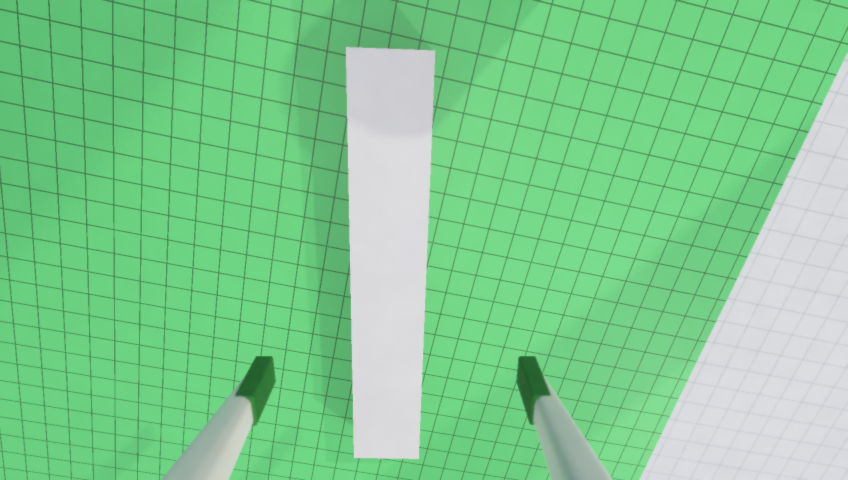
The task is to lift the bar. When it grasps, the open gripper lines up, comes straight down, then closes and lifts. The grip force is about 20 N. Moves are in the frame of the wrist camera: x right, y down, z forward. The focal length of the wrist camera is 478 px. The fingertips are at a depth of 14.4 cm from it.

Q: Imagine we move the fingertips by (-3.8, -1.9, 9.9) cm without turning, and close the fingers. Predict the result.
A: A finger hits the bar on the way in.

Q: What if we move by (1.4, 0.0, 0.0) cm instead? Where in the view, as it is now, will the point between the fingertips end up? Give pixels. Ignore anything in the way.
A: (442, 368)

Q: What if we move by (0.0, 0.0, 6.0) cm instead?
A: (404, 331)

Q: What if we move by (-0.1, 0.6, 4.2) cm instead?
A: (400, 354)
